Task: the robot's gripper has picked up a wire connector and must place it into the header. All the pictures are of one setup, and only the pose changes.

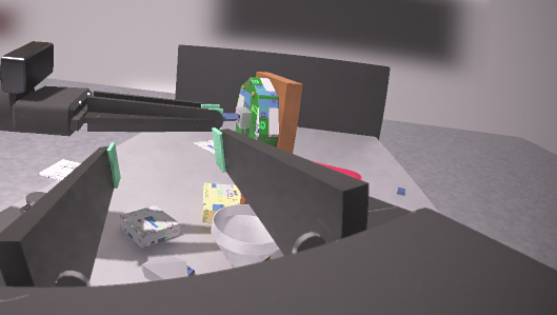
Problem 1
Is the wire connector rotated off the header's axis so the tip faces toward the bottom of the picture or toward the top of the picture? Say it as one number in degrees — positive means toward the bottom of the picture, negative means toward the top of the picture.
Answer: -5

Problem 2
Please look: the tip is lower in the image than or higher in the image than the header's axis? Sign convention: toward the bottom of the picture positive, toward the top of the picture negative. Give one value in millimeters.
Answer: 0.0

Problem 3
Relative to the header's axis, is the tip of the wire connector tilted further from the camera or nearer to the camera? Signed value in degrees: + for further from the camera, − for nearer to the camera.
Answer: -1

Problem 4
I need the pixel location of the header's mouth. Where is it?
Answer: [238, 117]

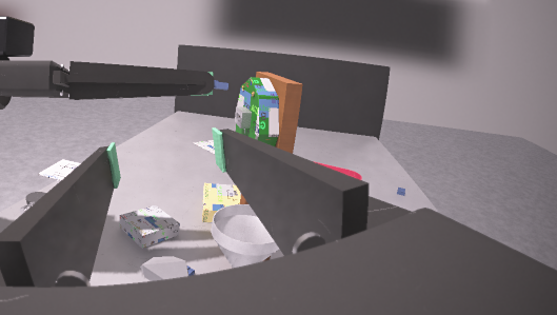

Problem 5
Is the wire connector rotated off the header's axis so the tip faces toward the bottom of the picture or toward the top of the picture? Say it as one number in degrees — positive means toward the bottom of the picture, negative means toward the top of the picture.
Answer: 4

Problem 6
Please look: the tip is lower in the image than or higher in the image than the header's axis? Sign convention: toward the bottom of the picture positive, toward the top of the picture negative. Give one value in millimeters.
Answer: -25.5

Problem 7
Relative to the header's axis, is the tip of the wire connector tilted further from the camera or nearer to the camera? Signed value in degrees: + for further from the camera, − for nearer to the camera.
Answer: -9

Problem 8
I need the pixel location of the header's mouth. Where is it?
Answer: [238, 117]

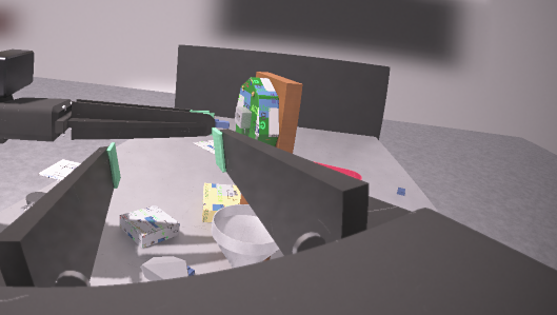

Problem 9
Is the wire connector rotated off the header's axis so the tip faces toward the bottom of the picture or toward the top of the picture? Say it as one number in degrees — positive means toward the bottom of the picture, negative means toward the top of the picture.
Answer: 2

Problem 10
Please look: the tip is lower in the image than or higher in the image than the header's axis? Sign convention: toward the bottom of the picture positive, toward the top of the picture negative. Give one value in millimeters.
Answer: 7.0

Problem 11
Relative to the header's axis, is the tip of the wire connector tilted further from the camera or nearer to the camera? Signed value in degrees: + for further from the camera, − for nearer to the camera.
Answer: -8

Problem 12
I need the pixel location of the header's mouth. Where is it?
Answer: [238, 117]

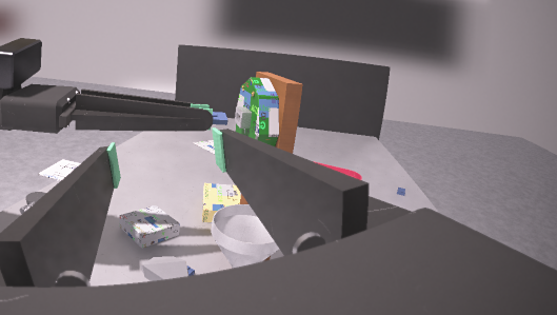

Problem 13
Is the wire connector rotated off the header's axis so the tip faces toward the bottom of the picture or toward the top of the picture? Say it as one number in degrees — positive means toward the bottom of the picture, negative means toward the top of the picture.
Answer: 1

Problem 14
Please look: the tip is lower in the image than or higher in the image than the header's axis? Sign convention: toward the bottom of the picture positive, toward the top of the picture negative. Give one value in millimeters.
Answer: 2.0

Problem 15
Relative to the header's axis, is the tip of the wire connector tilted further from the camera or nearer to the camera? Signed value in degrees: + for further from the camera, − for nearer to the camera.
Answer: 3

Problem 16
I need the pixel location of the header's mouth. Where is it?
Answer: [238, 117]

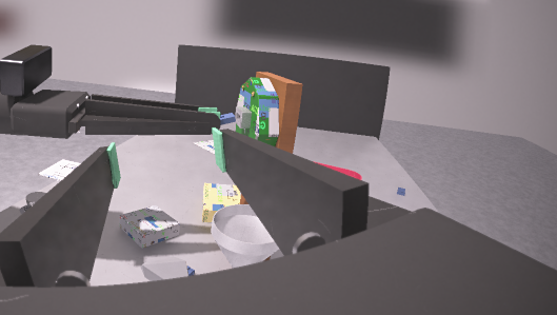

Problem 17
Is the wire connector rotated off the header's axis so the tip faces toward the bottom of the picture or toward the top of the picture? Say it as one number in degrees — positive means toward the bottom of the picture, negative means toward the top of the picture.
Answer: -16

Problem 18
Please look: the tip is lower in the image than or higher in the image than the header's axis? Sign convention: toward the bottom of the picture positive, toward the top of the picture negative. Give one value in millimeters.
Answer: 0.0

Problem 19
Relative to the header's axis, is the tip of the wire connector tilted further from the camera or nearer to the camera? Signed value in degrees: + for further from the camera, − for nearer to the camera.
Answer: -4

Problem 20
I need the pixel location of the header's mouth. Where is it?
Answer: [238, 117]

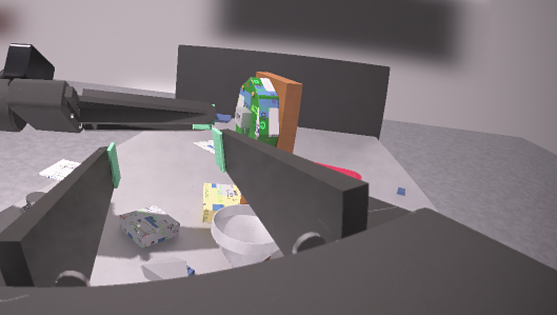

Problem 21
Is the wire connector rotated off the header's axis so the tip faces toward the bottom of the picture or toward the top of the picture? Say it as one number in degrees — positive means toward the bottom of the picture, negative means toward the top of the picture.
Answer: 2

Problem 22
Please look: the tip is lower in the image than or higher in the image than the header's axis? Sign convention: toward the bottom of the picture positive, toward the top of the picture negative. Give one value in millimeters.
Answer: 2.3

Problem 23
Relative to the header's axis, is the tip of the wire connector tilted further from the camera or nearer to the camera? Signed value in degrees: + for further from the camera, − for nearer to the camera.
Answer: -1

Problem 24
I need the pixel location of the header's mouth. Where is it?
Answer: [238, 117]

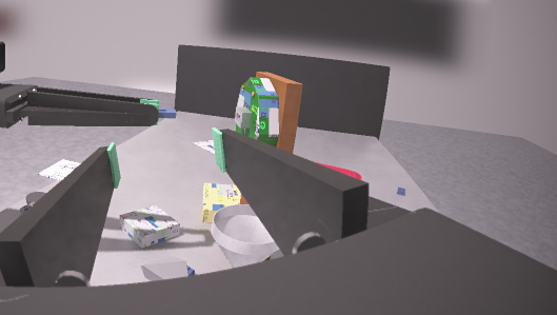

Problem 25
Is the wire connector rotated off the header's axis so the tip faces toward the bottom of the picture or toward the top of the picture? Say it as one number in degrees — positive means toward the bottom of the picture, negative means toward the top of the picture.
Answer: 0

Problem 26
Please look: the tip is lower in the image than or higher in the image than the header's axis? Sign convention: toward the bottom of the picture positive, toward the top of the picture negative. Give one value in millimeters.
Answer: 0.0

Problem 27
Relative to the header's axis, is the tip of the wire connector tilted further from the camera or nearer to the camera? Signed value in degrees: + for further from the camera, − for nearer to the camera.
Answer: 0

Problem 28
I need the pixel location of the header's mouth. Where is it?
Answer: [238, 117]

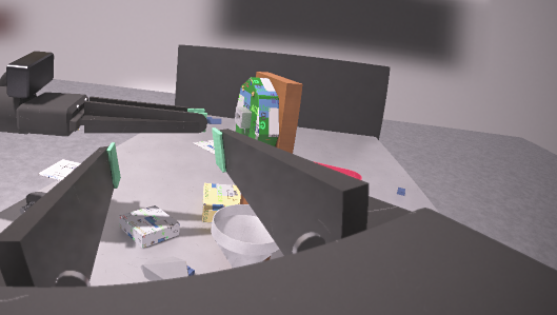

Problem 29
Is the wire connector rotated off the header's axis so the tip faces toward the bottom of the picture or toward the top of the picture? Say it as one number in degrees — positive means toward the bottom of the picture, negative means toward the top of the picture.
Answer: 0

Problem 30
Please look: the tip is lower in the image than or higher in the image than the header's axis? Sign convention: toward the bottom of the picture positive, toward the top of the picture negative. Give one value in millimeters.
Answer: 4.9

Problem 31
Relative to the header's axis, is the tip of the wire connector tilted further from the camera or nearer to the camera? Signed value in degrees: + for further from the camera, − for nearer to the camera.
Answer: 0

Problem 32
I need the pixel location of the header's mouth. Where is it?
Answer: [238, 117]
